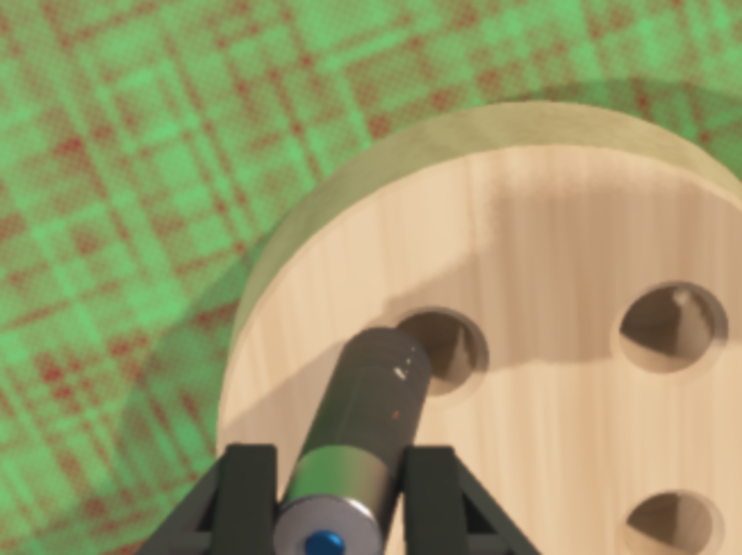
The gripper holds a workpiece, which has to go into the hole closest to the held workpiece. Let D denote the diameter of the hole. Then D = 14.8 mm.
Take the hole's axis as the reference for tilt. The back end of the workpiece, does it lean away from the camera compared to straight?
No

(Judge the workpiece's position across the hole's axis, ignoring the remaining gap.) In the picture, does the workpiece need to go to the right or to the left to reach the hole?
It needs to go to the right.

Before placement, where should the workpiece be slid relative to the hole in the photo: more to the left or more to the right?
It should be slid more to the right.

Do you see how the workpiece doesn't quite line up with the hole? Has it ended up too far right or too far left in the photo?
It's ended up too far left.

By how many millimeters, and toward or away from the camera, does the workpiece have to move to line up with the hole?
1.3 mm away from the camera.

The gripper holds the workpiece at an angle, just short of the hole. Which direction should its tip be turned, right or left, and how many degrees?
Left, 9 degrees

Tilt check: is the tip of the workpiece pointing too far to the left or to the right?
right
